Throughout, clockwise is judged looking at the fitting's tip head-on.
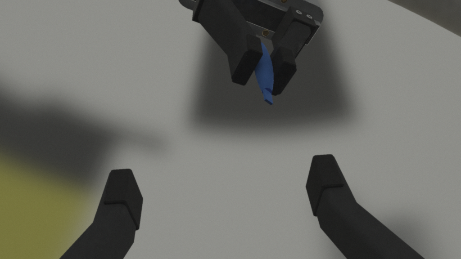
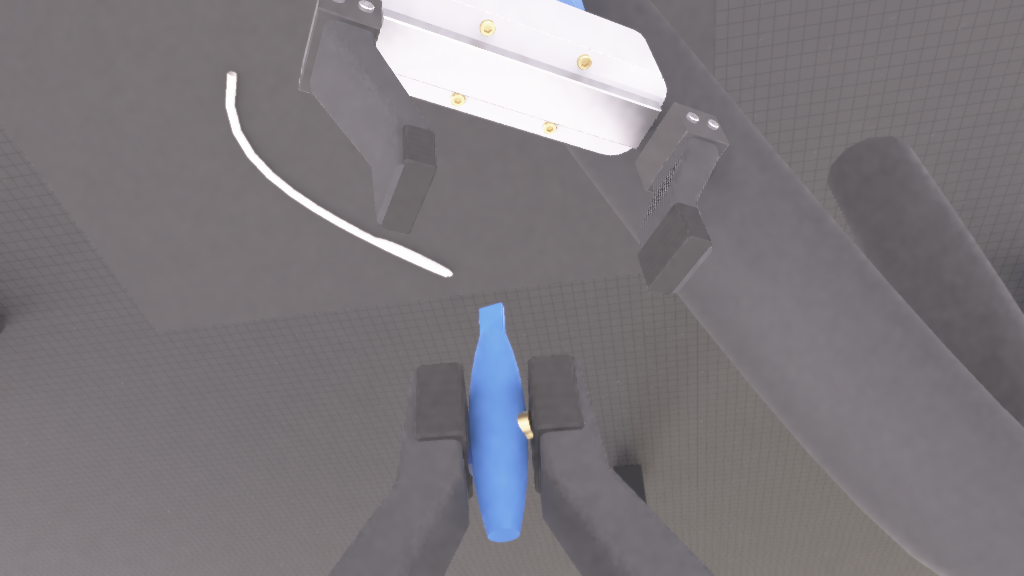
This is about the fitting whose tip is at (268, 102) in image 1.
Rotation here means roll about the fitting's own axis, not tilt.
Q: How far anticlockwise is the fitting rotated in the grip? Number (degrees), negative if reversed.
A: -18
